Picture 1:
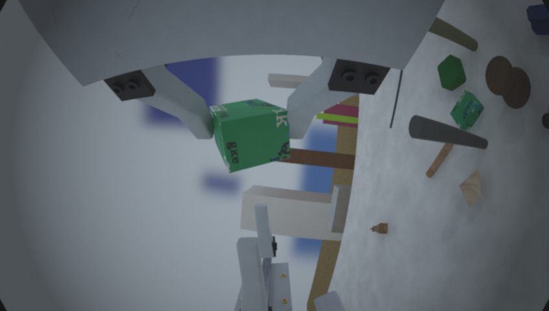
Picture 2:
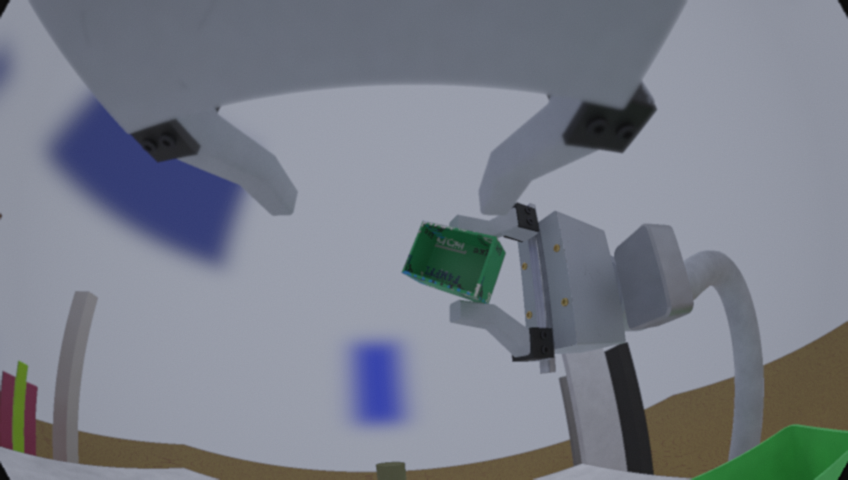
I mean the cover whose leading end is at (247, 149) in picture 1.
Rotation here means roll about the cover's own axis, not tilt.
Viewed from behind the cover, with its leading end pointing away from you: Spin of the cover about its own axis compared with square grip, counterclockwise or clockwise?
Counterclockwise
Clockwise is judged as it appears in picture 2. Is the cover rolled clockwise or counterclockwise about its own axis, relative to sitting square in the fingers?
Clockwise
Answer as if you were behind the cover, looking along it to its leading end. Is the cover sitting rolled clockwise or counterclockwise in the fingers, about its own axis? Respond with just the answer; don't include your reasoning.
Counterclockwise
